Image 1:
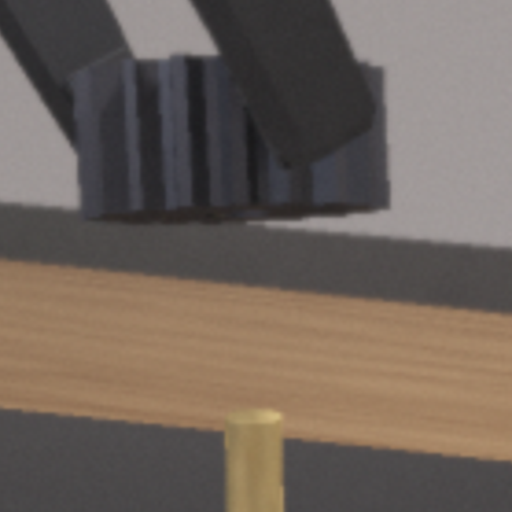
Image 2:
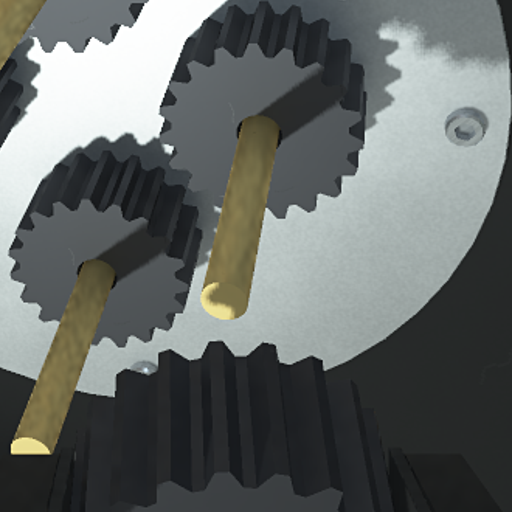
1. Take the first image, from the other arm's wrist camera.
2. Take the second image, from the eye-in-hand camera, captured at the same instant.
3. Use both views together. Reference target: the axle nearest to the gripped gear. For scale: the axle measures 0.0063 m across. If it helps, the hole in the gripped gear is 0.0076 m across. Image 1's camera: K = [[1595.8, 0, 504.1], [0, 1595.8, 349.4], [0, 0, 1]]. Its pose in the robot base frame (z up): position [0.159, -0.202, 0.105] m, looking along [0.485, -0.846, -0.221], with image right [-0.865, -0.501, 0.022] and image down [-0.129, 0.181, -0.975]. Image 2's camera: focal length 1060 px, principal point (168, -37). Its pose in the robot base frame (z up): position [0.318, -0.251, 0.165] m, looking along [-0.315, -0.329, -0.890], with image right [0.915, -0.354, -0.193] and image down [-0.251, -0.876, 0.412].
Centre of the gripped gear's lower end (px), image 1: (237, 214)
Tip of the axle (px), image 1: (253, 416)
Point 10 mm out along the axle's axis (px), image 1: (252, 329)
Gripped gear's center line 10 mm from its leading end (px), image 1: (233, 124)
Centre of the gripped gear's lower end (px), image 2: (227, 447)
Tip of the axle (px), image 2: (224, 301)
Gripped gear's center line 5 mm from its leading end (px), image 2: (229, 488)
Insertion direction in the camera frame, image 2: [0.19, -0.41, 0.89]
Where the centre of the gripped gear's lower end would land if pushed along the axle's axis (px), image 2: (252, 308)
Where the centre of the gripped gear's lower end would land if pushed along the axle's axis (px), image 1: (240, 409)
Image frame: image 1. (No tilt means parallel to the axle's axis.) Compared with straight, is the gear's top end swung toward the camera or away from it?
The top end is swung away from the camera.
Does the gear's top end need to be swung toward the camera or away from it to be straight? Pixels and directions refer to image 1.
The top end needs to be swung toward the camera.
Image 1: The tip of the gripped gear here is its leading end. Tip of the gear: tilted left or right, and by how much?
Right by 2°
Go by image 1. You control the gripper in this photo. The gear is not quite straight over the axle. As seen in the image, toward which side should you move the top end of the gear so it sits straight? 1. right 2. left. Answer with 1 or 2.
1
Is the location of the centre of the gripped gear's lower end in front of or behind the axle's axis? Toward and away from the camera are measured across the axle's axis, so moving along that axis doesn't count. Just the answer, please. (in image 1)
Behind
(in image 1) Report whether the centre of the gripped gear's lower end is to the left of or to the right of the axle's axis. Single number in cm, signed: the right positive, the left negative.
-0.1
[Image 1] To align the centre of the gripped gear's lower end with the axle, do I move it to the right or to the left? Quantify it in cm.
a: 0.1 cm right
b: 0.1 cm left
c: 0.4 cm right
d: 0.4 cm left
a
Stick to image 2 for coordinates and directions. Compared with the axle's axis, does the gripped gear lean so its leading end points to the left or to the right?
Left
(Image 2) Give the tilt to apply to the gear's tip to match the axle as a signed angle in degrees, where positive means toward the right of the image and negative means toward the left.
+12°
